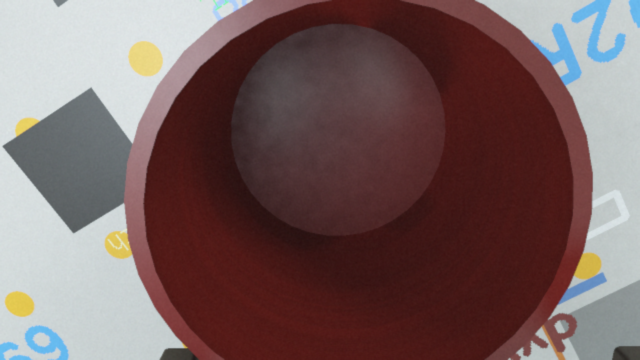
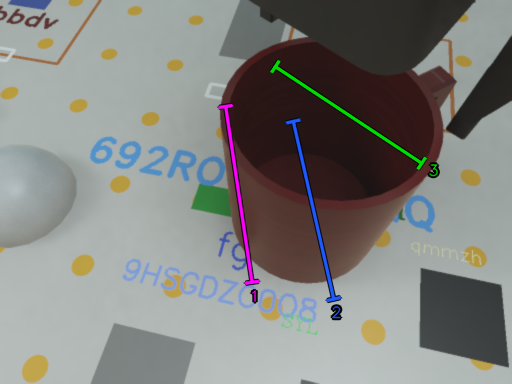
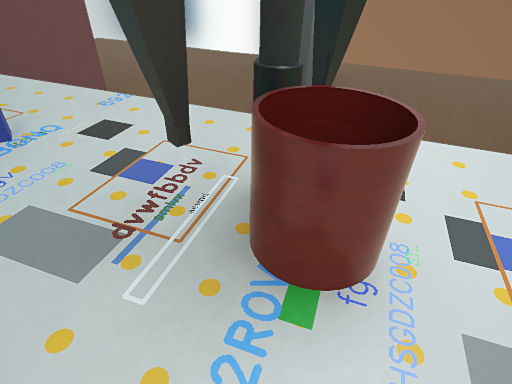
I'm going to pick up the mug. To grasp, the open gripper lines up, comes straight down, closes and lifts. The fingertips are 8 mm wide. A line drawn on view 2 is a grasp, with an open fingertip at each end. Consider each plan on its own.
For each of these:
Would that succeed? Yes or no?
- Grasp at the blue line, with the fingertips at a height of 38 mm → No
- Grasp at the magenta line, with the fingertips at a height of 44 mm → No
